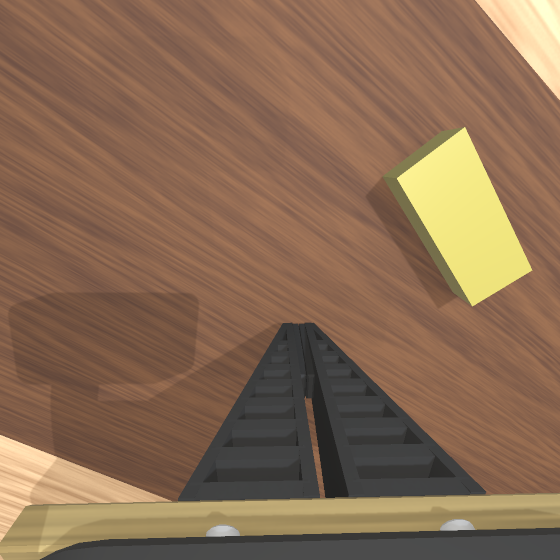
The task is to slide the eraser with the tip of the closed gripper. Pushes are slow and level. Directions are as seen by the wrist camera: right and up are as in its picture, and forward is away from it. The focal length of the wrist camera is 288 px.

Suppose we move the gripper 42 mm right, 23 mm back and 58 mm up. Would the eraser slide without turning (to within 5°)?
No
